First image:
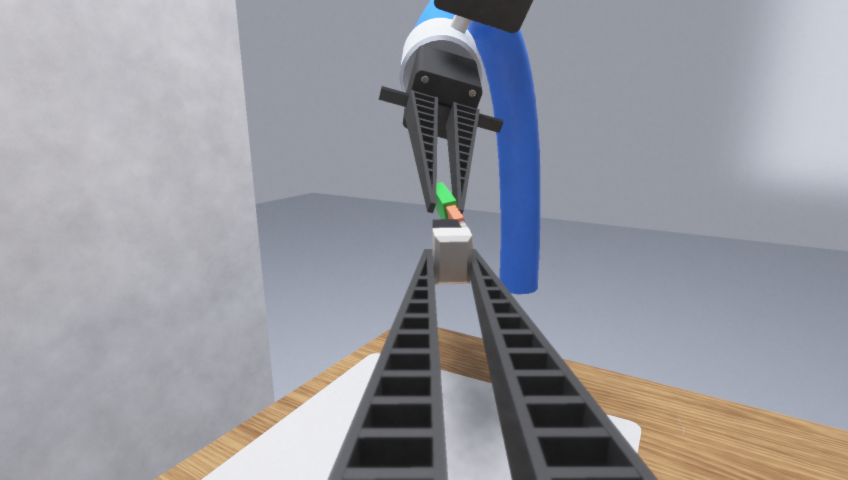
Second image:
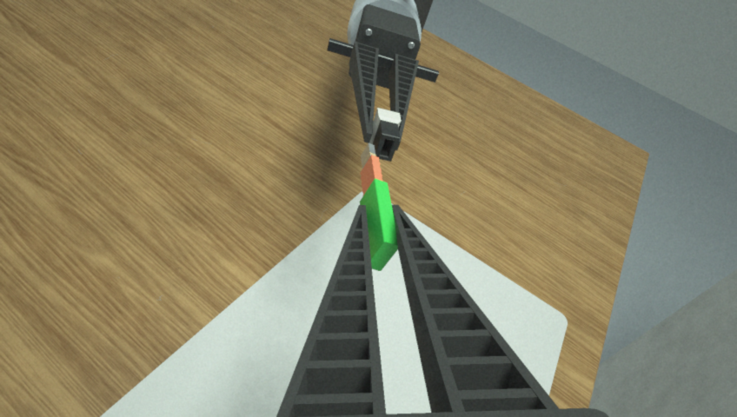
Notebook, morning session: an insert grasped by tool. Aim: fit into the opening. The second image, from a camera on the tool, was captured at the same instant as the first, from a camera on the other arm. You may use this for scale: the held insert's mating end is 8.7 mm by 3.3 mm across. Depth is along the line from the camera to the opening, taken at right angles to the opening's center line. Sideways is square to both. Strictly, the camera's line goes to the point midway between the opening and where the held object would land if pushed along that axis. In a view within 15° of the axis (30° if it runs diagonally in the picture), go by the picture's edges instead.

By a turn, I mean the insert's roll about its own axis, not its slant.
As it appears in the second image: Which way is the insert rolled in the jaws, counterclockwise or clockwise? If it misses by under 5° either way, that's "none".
Clockwise

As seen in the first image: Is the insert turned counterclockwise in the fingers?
Yes

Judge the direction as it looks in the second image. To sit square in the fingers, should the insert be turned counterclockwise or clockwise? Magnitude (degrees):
Counterclockwise, 27°
